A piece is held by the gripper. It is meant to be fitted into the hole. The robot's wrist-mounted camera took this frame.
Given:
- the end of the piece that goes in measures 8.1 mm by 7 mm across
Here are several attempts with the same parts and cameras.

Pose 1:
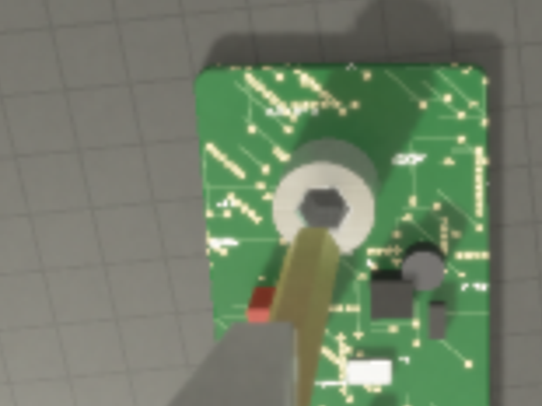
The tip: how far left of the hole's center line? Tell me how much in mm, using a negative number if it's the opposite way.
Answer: 0

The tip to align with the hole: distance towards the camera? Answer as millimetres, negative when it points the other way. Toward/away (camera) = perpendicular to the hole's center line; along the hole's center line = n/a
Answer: 0

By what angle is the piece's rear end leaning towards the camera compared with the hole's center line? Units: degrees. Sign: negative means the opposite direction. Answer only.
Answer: 0
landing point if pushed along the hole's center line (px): (323, 210)
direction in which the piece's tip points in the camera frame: [-0.02, -0.35, 0.94]

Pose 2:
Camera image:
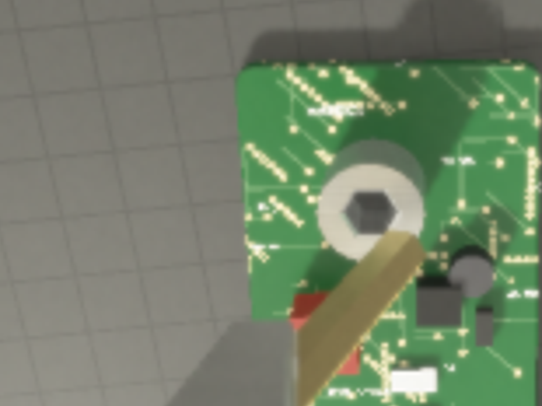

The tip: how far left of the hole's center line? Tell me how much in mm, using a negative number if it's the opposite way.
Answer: -6

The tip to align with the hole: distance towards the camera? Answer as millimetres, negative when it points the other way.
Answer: 1

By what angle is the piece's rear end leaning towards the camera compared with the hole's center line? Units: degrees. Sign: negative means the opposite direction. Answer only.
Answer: -4
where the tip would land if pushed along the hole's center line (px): (405, 226)
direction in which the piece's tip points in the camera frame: [0.31, -0.34, 0.89]

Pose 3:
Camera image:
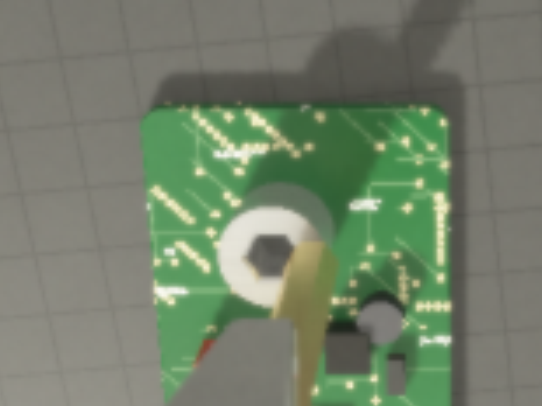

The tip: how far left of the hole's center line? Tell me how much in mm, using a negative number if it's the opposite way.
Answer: -6

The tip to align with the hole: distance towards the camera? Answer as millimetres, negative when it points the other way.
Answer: -2

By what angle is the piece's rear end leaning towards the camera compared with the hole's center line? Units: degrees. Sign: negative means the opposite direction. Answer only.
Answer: 1
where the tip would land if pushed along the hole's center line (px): (314, 257)
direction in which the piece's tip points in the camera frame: [-0.03, -0.30, 0.95]
